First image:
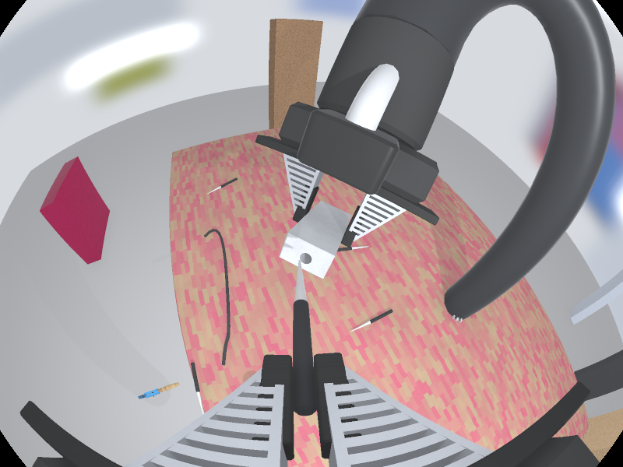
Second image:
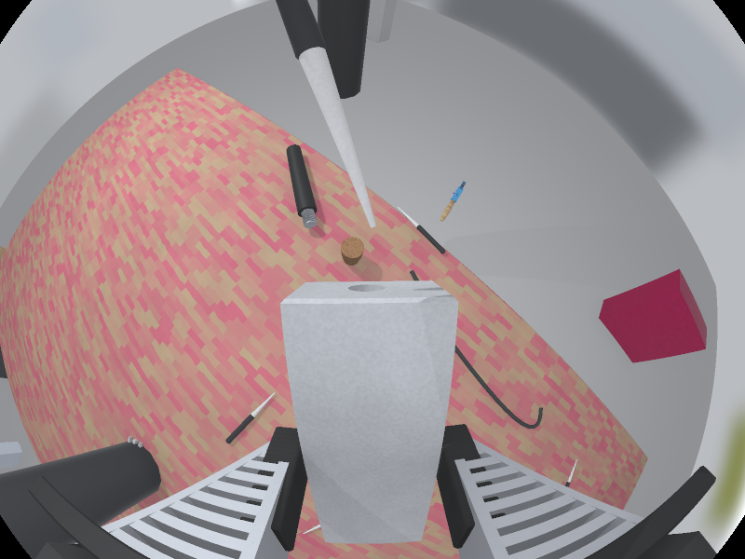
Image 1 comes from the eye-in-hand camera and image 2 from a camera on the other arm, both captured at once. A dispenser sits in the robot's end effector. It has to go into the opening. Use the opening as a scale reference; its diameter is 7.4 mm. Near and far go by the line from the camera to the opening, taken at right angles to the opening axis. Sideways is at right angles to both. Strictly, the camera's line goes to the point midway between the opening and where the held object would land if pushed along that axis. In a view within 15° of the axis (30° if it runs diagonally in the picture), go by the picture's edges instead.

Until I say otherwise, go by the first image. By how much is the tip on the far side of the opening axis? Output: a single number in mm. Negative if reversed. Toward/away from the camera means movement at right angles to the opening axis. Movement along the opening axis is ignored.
-4
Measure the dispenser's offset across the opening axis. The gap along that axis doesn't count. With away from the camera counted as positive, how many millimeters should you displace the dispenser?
4 mm
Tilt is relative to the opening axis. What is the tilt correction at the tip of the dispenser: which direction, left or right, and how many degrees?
Right, 17°
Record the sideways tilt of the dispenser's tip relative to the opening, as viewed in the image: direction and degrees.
Left, 17°
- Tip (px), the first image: [299, 260]
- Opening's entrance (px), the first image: [305, 258]
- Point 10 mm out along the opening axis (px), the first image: [300, 266]
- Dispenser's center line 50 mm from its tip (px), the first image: [301, 328]
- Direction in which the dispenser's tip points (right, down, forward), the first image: [-0.06, -0.38, 0.92]
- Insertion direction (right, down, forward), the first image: [0.28, -0.36, 0.89]
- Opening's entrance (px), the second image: [366, 287]
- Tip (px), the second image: [373, 226]
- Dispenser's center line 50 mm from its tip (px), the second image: [295, 9]
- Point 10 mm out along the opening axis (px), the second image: [365, 237]
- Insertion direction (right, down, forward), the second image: [0.01, 0.99, 0.16]
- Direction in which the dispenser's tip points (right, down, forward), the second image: [0.32, 0.91, 0.27]
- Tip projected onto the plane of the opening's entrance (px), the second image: [374, 292]
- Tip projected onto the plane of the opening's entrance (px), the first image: [306, 251]
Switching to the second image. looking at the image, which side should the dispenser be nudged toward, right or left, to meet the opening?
left
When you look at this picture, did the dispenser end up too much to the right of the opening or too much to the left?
right
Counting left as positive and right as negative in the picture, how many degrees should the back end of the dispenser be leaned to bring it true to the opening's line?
-18°
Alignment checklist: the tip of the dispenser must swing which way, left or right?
left
